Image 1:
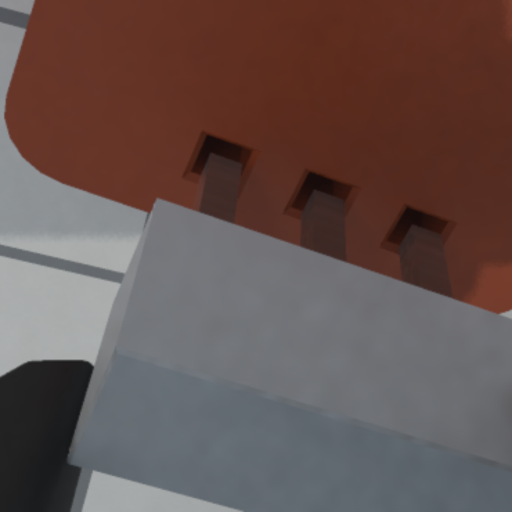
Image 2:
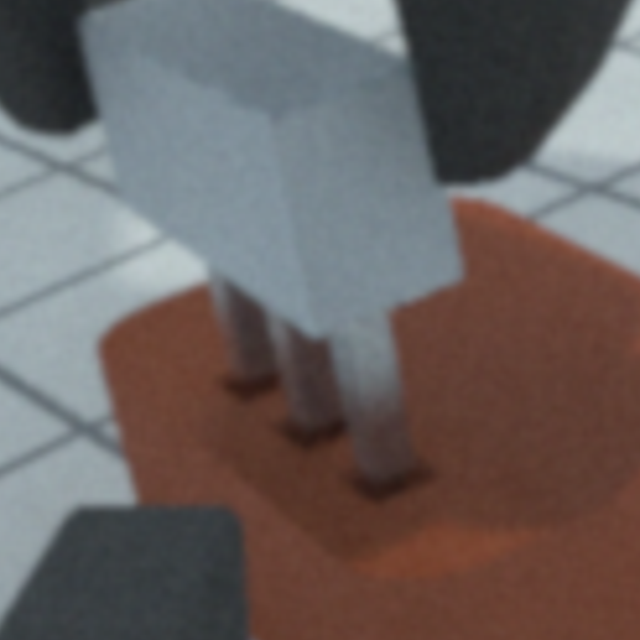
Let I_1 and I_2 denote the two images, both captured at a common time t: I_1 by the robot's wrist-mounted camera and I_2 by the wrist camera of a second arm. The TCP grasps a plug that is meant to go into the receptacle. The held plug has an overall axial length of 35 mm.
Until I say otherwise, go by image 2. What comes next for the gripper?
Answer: It's lined up and straight, so guide it straight in.

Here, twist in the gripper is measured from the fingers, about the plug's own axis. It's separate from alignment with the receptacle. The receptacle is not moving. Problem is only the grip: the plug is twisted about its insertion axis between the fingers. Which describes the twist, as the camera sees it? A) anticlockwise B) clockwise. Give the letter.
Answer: B
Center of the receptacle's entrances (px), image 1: (321, 200)
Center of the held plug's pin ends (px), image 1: (322, 207)
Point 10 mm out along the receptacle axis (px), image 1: (321, 258)
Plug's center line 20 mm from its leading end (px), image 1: (323, 338)
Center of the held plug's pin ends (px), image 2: (317, 414)
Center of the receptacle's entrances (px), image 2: (319, 424)
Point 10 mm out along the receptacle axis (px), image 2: (297, 321)
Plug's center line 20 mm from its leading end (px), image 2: (272, 203)
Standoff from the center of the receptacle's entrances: 1 mm
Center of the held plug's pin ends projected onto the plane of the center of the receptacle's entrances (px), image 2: (319, 425)
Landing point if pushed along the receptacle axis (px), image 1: (322, 201)
